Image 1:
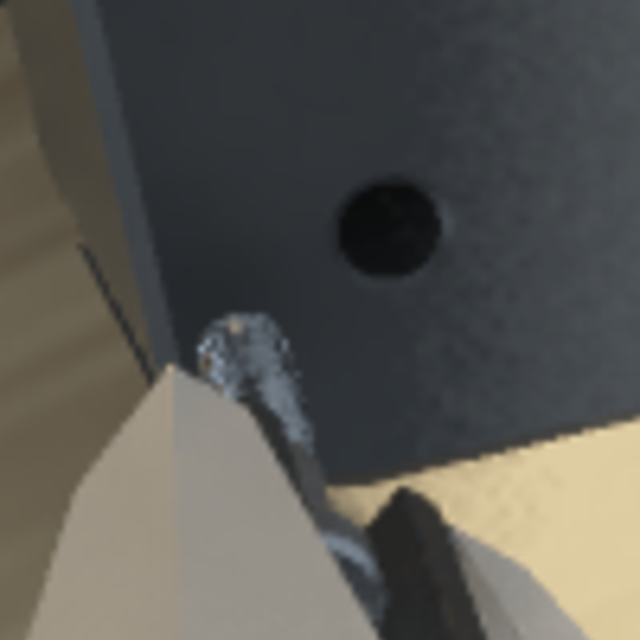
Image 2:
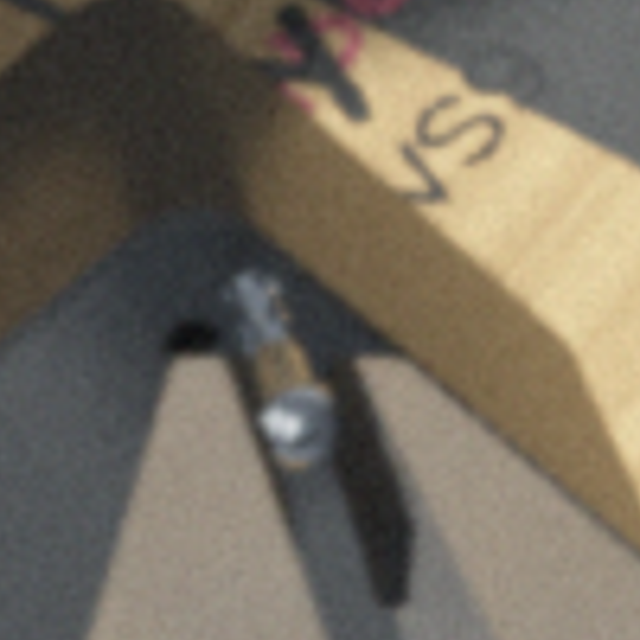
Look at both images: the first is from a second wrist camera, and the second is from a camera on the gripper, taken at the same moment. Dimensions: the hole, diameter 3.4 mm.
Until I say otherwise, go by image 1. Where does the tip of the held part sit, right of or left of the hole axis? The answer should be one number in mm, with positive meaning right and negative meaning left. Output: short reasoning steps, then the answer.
Leading end at (242,351), hole at (391,233)
Gap along the axis ≈ 2.5 mm
Pushed straight in, it lands at (229,329)
Its miss has a component of 155.7 px left
Scale that way ≈ 30.14 px/mm
Offset = 155.7 / 30.14 = 5.2 mm
Answer: -5.2
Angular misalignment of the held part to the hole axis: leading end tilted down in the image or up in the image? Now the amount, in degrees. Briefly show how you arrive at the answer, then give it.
Leading end at (242,351)
10 mm back along its center line: (278,491)
If it were straight, that would be at (297,443)
The difference has a component of 49.0 px down in the image
At about 30.49 px/mm, that's 49.0 / 30.49 = 1.6 mm
Its tail end leans asin(1.6 / 10) = 9° that way, so its leading end points up in the image
Answer: Up, 9°
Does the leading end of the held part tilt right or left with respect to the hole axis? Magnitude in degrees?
Right, 3°
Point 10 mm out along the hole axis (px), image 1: (455,317)
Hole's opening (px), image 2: (193,344)
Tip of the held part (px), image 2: (251,293)
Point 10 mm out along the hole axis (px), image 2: (220,442)
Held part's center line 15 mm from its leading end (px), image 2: (292,408)
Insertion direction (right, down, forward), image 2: [0.00, -0.56, 0.83]
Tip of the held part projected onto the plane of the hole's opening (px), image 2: (244,270)
